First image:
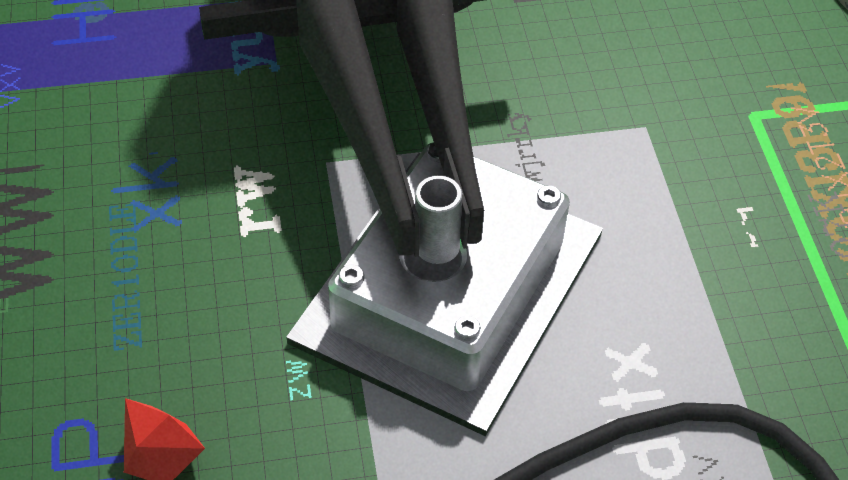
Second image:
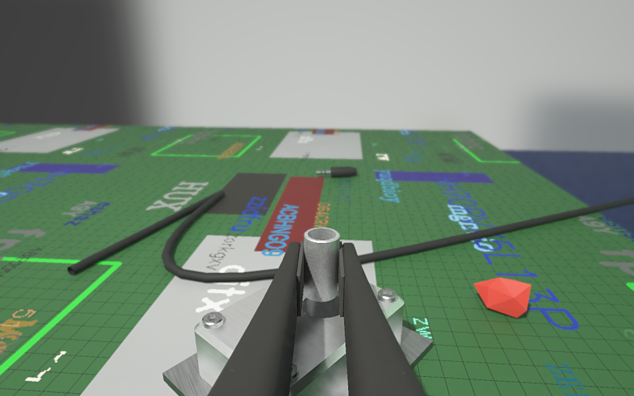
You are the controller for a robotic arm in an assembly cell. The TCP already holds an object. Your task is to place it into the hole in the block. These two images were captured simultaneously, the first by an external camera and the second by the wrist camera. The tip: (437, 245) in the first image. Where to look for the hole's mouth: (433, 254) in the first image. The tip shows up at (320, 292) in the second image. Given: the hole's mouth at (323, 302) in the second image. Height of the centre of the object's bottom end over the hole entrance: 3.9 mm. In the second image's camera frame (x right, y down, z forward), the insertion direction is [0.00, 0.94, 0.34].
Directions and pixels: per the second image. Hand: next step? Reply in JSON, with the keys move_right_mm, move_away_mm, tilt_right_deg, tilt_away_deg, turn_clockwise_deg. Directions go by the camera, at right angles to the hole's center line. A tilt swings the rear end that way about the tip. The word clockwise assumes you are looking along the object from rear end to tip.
{"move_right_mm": 1.0, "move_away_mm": -0.3, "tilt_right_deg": -1, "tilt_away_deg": -1, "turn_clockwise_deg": 0}
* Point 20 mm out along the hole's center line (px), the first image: (435, 207)
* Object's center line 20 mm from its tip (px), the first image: (438, 198)
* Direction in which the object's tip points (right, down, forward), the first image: [-0.01, 0.60, 0.80]
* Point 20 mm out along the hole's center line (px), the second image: (323, 251)
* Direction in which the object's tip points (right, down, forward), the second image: [-0.02, 0.94, 0.33]
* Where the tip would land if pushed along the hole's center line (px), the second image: (320, 301)
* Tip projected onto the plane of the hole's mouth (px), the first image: (437, 254)

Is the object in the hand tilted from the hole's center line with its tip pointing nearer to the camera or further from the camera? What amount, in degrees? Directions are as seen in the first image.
Further, 1 deg
